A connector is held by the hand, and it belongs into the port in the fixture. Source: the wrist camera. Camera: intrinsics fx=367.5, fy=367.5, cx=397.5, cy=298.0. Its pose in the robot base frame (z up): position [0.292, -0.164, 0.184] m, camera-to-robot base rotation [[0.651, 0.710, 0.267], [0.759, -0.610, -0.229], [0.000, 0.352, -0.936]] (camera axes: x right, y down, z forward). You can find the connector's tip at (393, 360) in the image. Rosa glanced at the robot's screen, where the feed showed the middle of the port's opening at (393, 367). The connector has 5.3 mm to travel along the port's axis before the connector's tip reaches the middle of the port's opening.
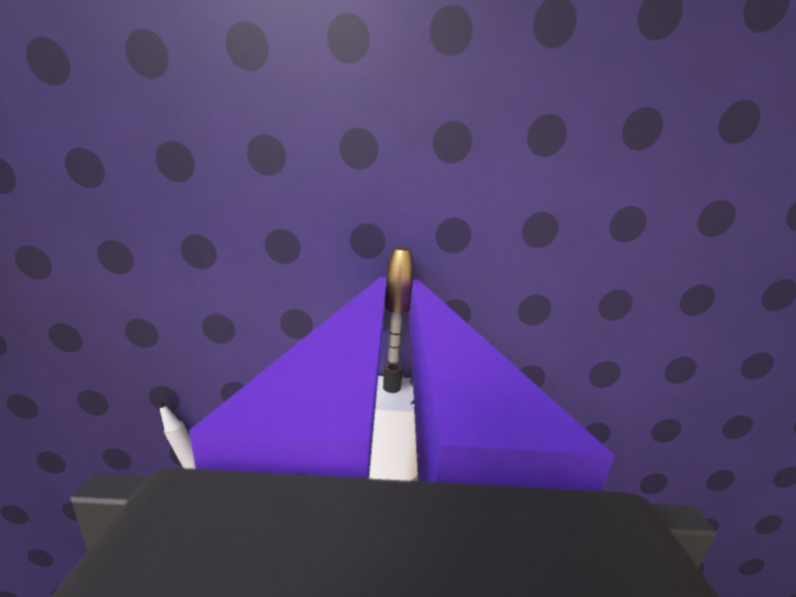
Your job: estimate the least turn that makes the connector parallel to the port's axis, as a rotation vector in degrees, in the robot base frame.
[0, 0, 0]
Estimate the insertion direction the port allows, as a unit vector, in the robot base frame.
[0.71, -0.70, 0.00]
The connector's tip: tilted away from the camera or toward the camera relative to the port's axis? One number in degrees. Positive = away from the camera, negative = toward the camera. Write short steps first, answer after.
If it were straight, the connector would be seen about 60° from end-on
It's seen about 60° from end-on
Its back end leans 60 - 60 = 0°
=> 0
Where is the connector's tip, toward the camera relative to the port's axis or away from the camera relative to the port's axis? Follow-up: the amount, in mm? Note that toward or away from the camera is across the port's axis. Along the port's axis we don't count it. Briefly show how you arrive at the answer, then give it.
Tip at (393, 360), port at (393, 367)
Gap along the axis ≈ 5.3 mm
Pushed straight in, it lands at (392, 369)
Its miss has a component of 2.5 px toward the camera
Scale that way ≈ 1.0 px/mm
Offset = 2.5 / 1.0 = 2.5 mm
=> toward, 2.5 mm
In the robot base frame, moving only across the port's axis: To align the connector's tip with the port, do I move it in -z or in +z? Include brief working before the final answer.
Move right ≈ 0.4 mm, along [0.70, 0.71, 0.03]
Move away from the camera ≈ 2.5 mm, along [0.02, 0.02, -1.00]
z: 0.4 × 0.03 + 2.5 × -1.0 = -2.5 mm
=> -z
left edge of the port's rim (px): (387, 366)
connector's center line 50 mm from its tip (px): (400, 268)
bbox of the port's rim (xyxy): [387, 363, 399, 370]
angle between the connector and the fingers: 90°
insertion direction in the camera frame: [-0.07, 0.93, 0.35]
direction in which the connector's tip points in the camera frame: [-0.07, 0.93, 0.35]
